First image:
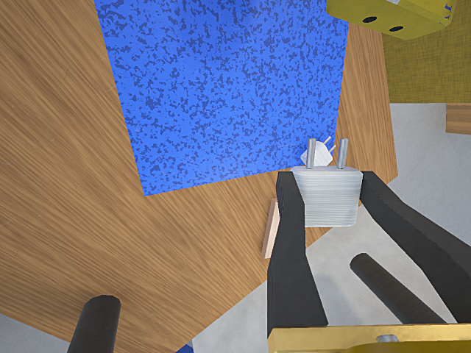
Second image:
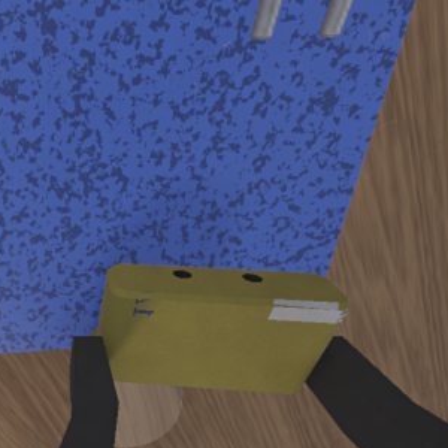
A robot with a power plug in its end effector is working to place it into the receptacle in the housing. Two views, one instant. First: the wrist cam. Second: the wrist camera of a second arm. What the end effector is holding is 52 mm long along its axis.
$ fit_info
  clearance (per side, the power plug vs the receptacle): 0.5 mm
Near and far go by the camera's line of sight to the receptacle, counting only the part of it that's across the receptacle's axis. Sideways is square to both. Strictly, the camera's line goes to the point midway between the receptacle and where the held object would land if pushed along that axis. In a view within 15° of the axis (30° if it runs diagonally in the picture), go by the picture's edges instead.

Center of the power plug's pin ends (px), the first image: [328, 138]
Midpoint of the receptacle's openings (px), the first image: [383, 24]
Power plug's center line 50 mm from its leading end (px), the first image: [319, 217]
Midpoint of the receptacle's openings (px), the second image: [217, 276]
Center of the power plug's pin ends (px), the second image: [294, 38]
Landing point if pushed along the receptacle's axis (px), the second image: [220, 251]
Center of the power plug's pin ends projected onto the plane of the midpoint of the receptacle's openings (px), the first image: [342, 36]
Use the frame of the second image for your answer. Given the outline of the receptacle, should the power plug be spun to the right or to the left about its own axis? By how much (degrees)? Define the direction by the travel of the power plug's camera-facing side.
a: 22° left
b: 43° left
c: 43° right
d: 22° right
a
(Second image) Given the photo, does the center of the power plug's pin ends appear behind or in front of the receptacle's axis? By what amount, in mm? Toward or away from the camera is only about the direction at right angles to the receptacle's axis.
Behind, 17.8 mm
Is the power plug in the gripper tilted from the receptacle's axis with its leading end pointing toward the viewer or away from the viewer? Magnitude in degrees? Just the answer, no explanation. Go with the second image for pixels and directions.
Away, 1°
